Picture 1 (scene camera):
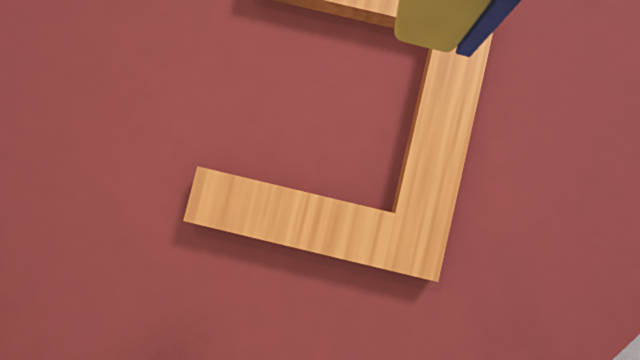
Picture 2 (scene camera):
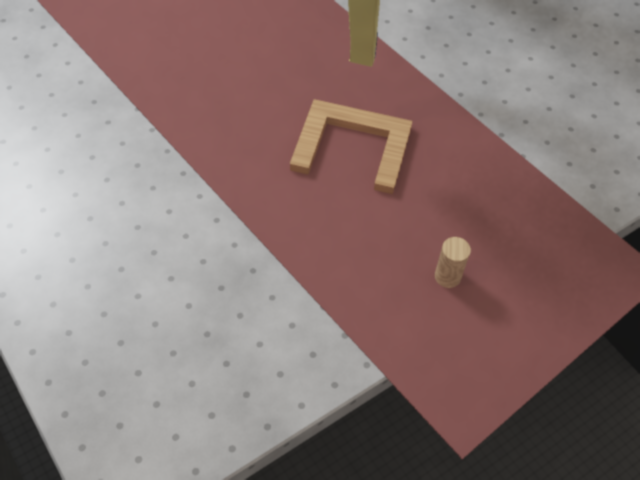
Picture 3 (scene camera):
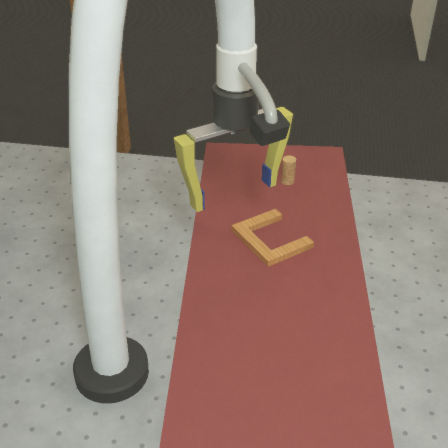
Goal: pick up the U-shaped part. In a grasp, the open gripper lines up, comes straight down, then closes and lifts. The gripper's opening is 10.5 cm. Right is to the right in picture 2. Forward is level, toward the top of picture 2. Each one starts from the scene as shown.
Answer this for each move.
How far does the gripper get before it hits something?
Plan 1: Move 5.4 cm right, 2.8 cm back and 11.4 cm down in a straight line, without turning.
About 11.1 cm
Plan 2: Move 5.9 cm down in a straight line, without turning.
All the way
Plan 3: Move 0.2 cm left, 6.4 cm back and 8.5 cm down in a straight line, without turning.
All the way
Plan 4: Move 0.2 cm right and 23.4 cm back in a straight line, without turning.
All the way
